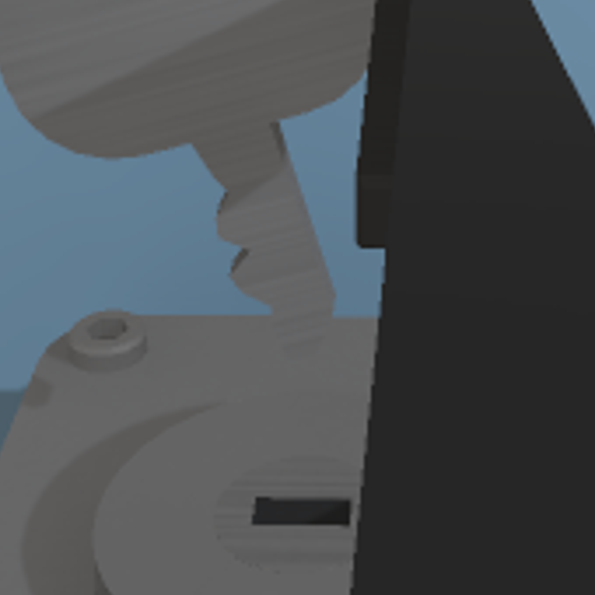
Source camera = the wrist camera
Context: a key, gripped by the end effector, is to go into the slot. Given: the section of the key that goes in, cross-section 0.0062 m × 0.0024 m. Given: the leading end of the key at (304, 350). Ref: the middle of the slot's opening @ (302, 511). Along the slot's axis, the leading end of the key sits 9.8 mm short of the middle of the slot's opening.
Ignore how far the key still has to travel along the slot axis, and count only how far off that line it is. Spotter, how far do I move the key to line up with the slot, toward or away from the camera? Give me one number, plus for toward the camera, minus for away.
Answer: +4 mm

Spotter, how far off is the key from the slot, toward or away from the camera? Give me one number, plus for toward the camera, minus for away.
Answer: -4 mm

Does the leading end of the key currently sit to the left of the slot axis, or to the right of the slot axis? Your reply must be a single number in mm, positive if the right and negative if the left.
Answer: 0

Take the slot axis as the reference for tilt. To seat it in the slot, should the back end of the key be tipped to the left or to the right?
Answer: right

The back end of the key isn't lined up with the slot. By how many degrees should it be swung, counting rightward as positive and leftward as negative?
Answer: +16.0°

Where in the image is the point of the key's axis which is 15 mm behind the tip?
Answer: (240, 162)

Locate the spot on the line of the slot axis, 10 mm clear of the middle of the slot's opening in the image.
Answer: (299, 383)

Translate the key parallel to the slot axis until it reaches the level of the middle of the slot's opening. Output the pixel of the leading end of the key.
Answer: (306, 472)
